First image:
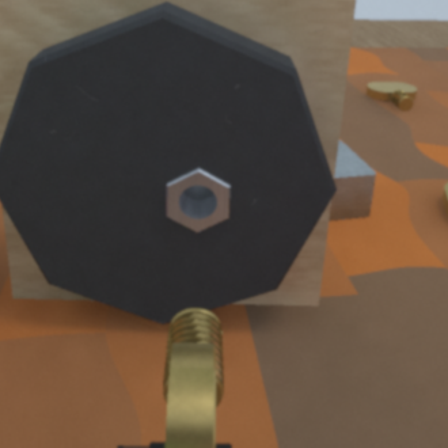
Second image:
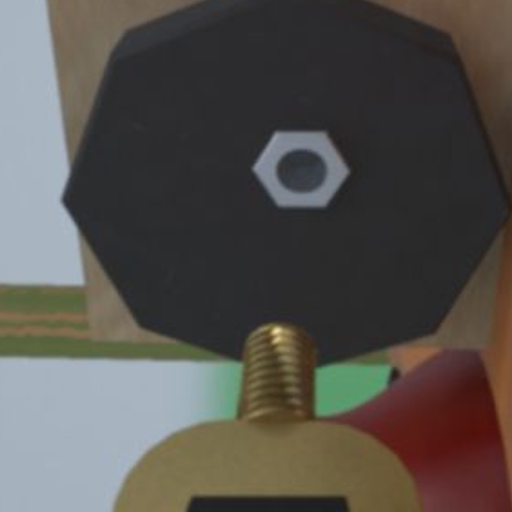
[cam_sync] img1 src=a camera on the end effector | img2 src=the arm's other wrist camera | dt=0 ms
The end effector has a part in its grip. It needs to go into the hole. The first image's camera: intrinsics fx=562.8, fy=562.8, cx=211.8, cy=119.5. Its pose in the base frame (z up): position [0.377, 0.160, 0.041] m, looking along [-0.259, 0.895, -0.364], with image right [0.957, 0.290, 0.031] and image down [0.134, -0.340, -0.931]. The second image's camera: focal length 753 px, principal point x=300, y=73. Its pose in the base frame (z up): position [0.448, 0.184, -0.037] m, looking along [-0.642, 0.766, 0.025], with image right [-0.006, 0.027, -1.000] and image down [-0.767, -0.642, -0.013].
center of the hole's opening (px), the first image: x=198, y=202
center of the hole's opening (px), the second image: x=301, y=171
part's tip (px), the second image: x=280, y=349
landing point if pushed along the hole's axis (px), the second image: x=293, y=168
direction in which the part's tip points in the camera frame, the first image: [0.00, -0.37, 0.93]
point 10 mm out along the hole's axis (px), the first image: x=197, y=222
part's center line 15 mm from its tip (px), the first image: x=193, y=395
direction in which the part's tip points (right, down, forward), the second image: [0.03, -0.39, 0.92]

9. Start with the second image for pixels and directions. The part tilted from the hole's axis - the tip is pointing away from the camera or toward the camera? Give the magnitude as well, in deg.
0°

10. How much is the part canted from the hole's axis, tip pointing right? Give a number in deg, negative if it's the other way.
0
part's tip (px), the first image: x=195, y=328

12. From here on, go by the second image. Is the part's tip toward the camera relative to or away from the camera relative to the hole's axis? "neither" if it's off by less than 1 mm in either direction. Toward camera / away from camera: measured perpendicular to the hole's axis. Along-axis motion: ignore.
neither
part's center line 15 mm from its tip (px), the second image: x=274, y=442

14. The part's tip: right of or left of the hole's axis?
left
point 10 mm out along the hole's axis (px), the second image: x=300, y=199
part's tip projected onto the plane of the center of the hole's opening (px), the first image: x=200, y=197
